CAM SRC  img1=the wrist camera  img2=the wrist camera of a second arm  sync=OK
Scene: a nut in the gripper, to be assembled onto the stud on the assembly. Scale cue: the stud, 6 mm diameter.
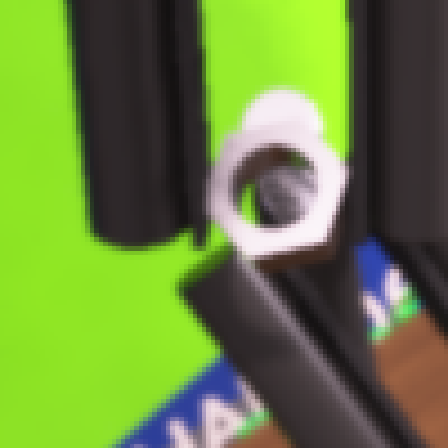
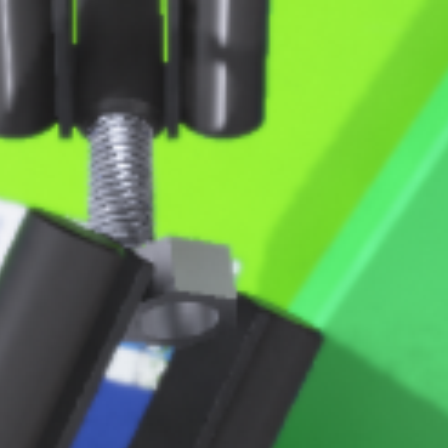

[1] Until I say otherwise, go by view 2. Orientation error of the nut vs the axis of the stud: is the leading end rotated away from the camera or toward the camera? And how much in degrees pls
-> Toward, 1 degree
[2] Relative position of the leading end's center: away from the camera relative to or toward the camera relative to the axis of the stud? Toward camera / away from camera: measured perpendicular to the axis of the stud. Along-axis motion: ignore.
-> Toward
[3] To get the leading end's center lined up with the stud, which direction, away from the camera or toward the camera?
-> Away
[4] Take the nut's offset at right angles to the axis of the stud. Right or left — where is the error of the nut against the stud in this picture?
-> Right
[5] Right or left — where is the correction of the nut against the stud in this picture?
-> Left
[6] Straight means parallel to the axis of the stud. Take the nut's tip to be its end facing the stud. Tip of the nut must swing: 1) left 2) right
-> 2
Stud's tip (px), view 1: (280, 123)
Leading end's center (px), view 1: (285, 207)
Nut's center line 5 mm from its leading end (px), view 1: (274, 187)
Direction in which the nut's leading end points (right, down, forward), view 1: [0.14, 0.22, 0.97]
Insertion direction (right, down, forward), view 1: [0.08, 0.26, 0.96]
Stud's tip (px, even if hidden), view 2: (122, 286)
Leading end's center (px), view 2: (171, 264)
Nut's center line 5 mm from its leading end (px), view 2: (177, 319)
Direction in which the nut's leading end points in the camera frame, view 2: [-0.10, -0.88, 0.47]
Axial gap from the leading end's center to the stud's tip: 1 mm
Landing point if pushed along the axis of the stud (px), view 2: (171, 251)
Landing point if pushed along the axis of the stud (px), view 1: (286, 213)
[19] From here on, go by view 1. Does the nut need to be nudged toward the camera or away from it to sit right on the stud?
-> Away from it
